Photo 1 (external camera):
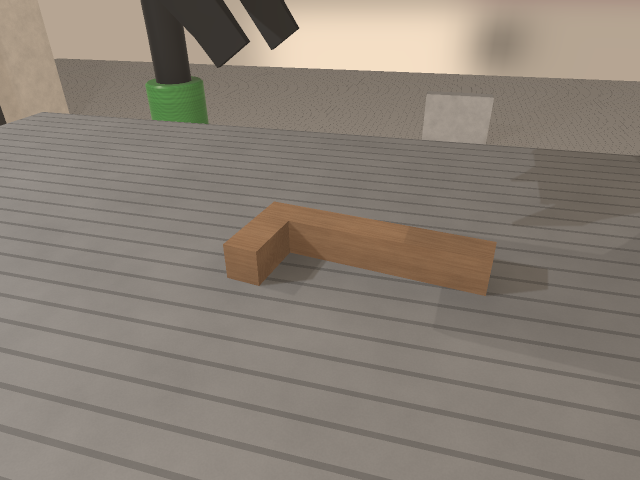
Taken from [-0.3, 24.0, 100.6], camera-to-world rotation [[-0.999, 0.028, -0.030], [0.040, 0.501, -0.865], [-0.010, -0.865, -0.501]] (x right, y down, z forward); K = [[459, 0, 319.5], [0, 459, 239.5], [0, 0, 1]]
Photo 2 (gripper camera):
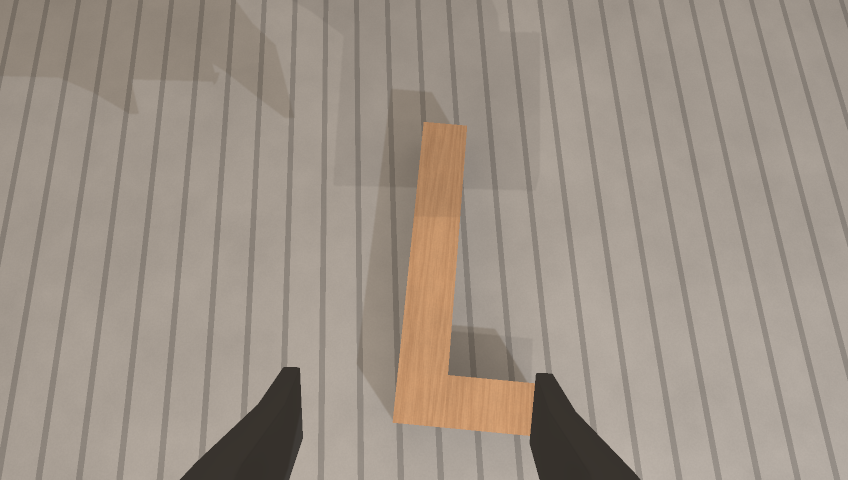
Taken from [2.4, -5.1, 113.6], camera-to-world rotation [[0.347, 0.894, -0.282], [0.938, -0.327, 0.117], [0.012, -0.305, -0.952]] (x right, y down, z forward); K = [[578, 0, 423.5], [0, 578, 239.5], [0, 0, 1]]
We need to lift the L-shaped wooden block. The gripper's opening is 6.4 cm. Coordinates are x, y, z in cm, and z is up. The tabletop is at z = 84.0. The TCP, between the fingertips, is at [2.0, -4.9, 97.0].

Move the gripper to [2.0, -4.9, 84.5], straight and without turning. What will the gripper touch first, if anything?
The L-shaped wooden block

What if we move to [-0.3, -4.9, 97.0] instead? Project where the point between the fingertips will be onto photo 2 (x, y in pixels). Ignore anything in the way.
[389, 328]

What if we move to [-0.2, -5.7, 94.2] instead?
[372, 354]

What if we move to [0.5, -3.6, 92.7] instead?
[438, 356]

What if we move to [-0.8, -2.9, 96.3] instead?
[449, 294]

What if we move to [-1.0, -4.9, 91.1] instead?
[390, 336]

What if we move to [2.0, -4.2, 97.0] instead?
[441, 397]

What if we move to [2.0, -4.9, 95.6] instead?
[417, 408]

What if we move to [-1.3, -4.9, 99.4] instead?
[372, 278]
